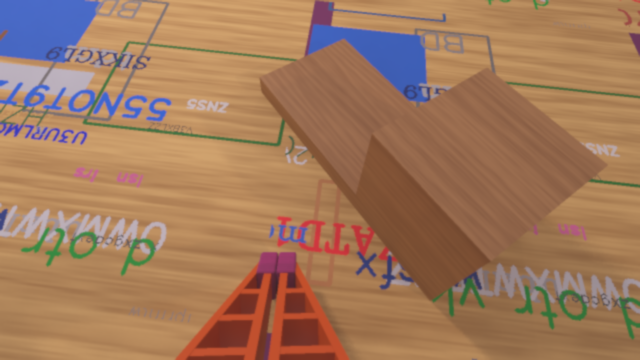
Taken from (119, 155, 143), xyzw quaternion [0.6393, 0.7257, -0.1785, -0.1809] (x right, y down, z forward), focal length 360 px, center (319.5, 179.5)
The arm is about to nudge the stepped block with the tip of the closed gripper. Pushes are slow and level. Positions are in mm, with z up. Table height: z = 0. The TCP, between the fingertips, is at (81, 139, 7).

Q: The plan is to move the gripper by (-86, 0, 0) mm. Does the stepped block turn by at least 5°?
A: Yes.
